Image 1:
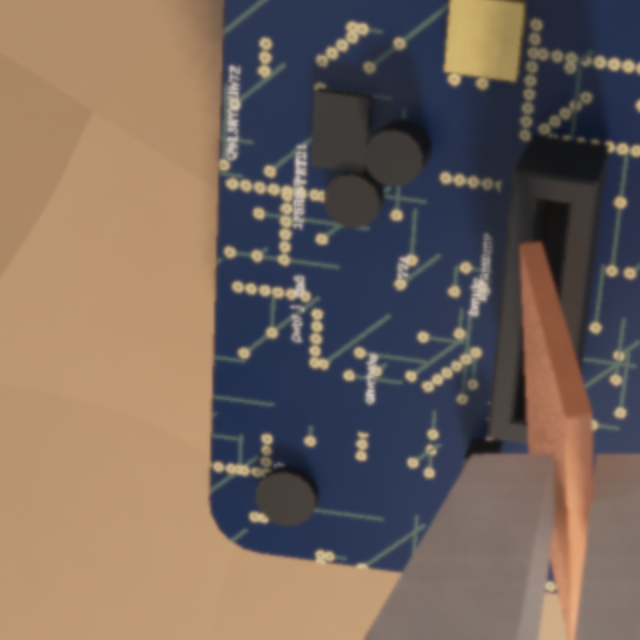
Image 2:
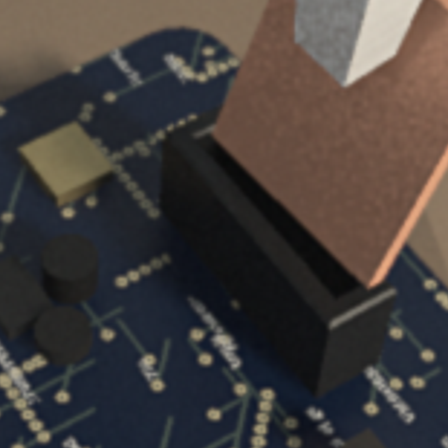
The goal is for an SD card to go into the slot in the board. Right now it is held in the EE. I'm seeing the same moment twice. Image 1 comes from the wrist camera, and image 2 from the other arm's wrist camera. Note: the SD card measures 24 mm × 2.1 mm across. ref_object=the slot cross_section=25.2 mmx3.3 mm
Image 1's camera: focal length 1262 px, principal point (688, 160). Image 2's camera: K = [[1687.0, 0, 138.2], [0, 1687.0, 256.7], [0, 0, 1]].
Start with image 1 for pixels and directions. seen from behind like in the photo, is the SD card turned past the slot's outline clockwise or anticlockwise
anticlockwise
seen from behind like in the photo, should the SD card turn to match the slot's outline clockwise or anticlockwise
clockwise
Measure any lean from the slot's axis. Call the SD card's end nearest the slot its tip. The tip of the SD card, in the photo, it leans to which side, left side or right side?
left
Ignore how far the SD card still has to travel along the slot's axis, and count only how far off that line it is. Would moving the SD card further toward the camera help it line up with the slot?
Yes
